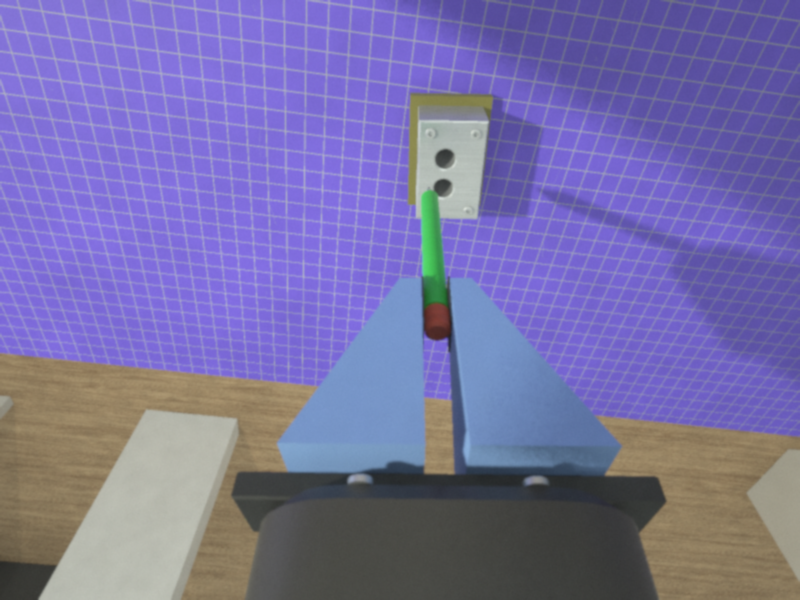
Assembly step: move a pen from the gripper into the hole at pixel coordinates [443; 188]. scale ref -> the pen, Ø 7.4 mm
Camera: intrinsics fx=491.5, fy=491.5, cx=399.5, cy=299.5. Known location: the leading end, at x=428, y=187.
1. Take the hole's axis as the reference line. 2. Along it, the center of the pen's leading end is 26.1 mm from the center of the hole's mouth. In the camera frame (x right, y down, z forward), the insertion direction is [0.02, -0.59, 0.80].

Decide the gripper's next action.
Move the pen 6.6 mm right and 12.9 mm to the far side. Then slide it straight in.
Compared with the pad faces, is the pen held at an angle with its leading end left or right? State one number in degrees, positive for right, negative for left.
0
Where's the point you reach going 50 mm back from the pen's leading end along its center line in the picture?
x=432, y=244
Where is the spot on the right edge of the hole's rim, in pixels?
x=453, y=187
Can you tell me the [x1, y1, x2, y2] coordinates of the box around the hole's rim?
[433, 179, 453, 198]
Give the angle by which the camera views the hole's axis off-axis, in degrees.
24°
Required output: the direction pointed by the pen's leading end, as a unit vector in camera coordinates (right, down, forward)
[0.02, -0.59, 0.80]
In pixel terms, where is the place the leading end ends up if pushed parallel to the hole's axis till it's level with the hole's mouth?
x=427, y=165
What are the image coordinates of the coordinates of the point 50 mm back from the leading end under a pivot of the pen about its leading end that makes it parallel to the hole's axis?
x=432, y=244
